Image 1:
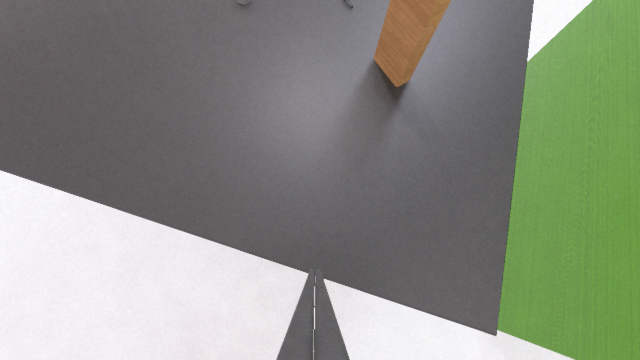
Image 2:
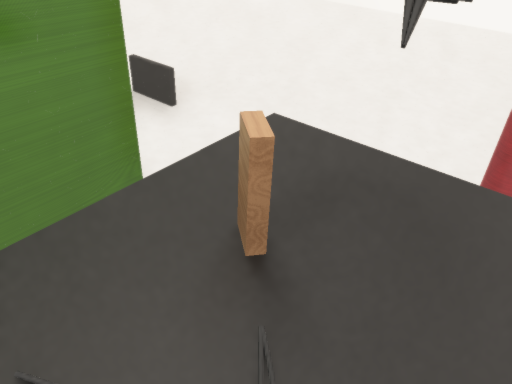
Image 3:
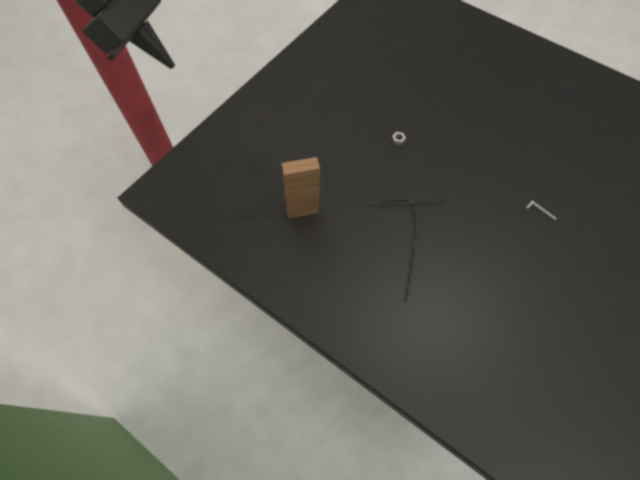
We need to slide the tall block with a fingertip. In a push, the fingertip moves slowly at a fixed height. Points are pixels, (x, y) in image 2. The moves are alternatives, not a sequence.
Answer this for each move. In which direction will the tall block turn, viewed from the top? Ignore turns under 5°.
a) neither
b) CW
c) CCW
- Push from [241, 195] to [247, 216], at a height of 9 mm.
a
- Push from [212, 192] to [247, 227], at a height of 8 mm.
a
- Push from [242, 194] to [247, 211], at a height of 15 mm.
a
